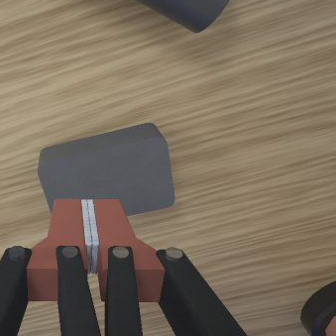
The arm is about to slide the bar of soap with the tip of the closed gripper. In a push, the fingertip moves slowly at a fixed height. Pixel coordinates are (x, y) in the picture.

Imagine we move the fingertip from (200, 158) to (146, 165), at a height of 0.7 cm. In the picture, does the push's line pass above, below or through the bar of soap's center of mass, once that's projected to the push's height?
Through it

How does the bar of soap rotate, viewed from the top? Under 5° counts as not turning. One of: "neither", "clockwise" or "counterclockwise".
neither
